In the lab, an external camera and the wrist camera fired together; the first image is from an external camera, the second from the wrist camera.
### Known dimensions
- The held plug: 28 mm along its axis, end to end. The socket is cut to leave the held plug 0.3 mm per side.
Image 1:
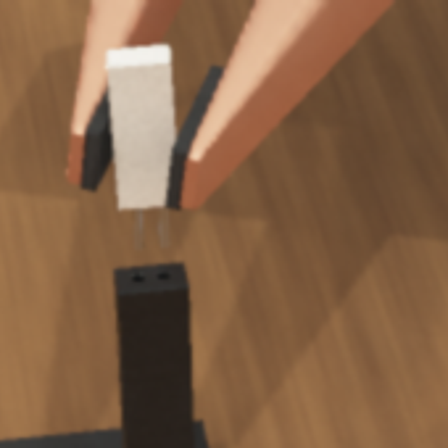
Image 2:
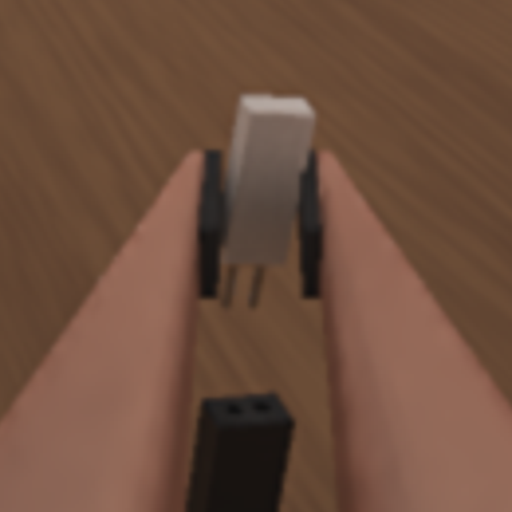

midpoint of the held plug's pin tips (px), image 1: (152, 246)
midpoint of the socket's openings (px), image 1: (151, 276)
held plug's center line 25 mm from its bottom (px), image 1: (139, 74)
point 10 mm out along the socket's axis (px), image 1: (148, 213)
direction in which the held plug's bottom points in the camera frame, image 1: [0.09, 0.75, 0.66]
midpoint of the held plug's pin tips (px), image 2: (239, 305)
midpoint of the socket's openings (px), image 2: (248, 408)
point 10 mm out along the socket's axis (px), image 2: (259, 339)
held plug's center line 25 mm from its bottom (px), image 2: (274, 125)
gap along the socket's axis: 0.0100 m
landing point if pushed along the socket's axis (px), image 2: (228, 372)
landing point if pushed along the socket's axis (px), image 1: (155, 308)
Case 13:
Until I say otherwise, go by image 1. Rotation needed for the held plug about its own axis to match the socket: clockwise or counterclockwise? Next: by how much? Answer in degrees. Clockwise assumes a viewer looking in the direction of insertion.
Unclear from this view: probably between 17.0° clockwise and 16.0° counterclockwise. A closer look or another angle would help.
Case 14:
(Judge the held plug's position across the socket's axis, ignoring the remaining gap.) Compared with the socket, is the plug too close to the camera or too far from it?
Too close
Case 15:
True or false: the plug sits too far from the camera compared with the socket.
False
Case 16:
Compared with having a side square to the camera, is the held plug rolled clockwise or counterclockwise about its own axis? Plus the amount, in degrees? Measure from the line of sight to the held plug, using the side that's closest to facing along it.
Unclear from this view: probably between 24.0° clockwise and 8.0° counterclockwise. A closer look or another angle would help.
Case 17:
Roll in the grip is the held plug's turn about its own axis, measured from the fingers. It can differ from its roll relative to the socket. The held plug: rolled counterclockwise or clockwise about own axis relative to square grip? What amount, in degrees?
Can't tell exactly from this view: probably between 9.0° counterclockwise and 41.0° counterclockwise. I'd look again from closer, or from another side.
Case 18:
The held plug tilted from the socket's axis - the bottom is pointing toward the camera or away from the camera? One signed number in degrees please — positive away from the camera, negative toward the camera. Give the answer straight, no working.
-1.8
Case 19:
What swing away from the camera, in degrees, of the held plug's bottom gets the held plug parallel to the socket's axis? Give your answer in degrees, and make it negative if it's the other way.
+1.8
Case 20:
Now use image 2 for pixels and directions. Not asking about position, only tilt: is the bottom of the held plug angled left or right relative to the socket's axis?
left
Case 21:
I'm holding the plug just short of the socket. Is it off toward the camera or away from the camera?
It's off away from the camera.
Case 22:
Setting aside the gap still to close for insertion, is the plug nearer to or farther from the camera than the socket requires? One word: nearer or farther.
farther
